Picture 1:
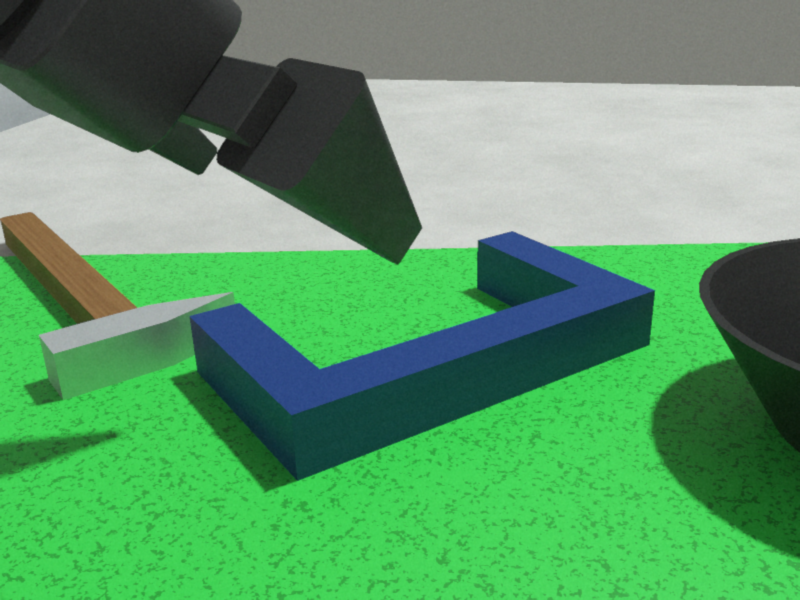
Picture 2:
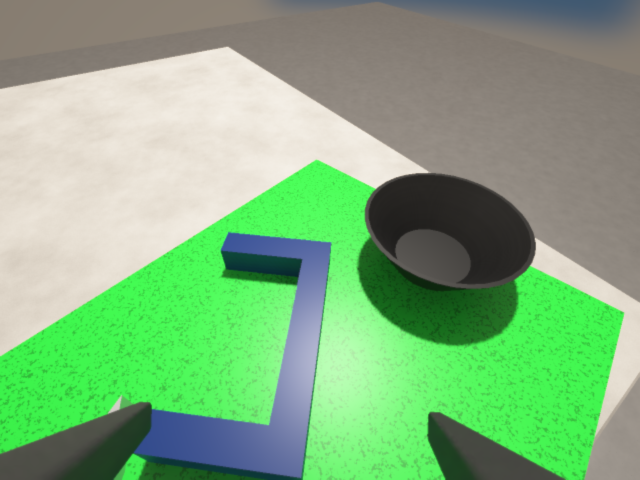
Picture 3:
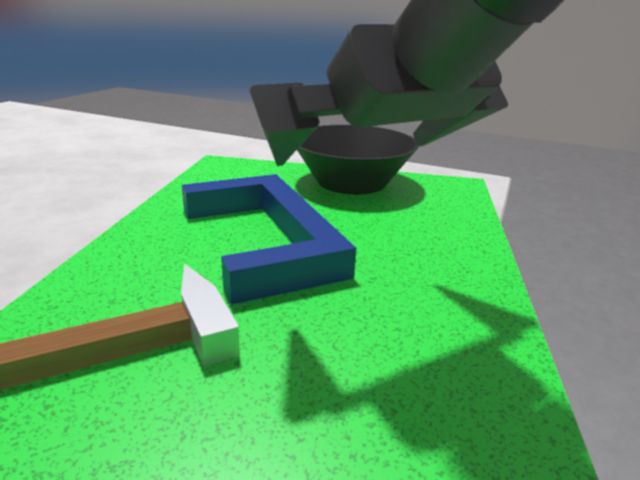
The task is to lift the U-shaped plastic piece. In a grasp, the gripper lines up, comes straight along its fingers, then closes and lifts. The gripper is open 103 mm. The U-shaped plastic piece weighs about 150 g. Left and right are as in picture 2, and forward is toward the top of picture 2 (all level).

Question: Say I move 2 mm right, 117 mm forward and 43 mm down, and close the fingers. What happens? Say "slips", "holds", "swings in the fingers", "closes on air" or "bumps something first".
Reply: closes on air
